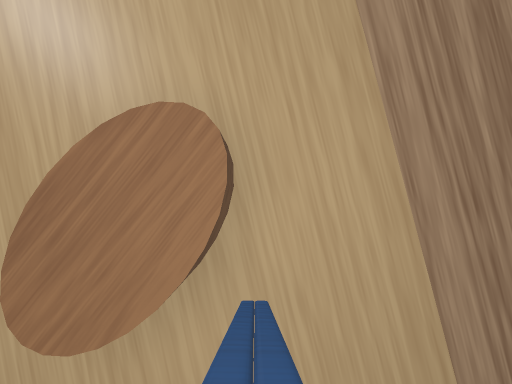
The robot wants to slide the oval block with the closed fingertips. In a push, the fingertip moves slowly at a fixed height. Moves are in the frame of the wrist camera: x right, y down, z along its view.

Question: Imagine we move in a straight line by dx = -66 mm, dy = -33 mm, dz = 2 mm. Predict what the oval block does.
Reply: It slides, and turns clockwise by about 10° (seen from above).
